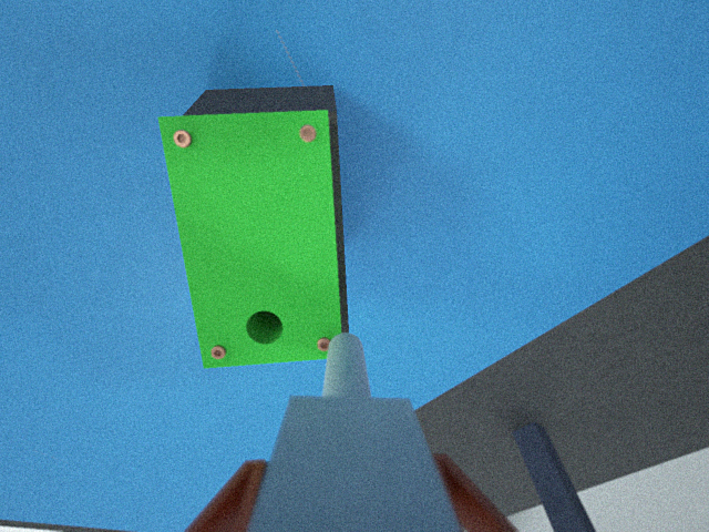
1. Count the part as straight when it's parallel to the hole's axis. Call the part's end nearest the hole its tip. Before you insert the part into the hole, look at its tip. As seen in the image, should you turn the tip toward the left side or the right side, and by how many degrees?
The left side, 3 degrees

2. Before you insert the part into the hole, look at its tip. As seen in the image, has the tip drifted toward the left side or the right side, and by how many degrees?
The right side, 3 degrees

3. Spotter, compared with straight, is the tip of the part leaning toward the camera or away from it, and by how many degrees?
Away from the camera, 9°

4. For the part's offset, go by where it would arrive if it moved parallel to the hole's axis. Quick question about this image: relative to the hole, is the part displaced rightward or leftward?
It's displaced rightward.

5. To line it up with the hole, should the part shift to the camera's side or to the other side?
the camera's side

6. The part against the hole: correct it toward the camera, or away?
toward the camera
